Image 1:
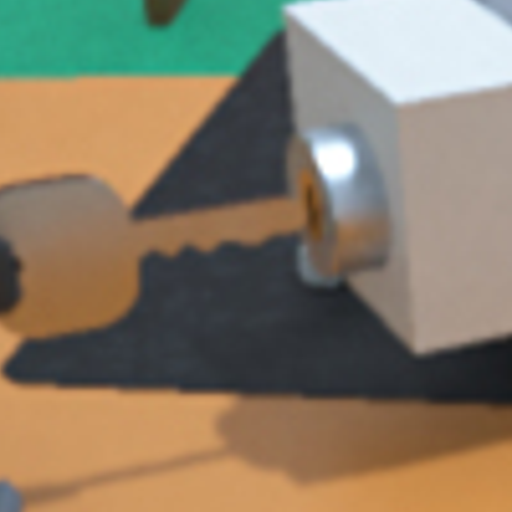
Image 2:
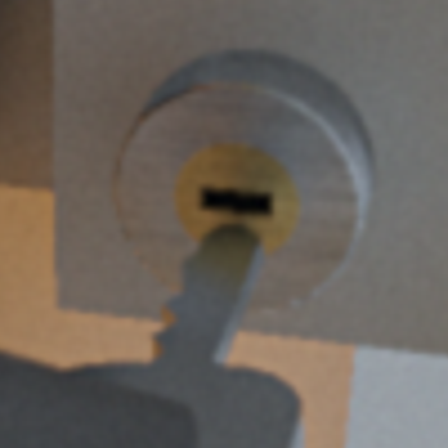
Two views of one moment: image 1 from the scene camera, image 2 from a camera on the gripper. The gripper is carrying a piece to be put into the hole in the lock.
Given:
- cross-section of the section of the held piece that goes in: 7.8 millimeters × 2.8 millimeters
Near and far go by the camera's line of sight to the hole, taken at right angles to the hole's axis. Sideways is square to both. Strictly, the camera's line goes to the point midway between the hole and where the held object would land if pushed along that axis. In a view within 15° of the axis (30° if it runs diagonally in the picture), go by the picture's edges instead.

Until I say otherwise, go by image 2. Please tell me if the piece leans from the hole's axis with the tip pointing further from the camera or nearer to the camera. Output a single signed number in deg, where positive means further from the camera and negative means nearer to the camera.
1
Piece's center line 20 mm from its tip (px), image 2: (195, 322)
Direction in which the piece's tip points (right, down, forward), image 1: [0.90, -0.22, 0.39]
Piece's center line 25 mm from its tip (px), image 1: (169, 236)
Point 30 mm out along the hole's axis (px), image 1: (151, 236)
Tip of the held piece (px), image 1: (304, 213)
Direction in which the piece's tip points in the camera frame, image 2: [0.20, -0.33, 0.92]
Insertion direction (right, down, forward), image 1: [0.89, -0.23, 0.40]
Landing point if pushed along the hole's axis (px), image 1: (316, 211)
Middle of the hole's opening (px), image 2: (236, 201)
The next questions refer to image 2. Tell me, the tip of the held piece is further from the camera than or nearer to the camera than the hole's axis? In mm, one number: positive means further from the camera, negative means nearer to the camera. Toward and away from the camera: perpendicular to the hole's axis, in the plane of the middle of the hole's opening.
2.8
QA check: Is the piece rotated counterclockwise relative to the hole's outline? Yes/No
Yes
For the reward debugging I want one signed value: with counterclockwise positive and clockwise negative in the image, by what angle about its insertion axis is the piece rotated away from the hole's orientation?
6°
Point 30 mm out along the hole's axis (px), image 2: (176, 337)
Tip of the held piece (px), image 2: (231, 235)
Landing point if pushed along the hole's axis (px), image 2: (235, 226)
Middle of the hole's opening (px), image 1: (311, 206)
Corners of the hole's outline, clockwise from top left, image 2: (199, 185), (273, 193), (272, 218), (199, 210)
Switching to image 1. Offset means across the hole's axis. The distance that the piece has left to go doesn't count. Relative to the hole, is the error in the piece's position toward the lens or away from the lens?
Toward the lens
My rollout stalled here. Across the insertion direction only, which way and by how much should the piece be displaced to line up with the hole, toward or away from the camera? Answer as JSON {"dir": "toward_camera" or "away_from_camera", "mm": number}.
{"dir": "away_from_camera", "mm": 2.8}
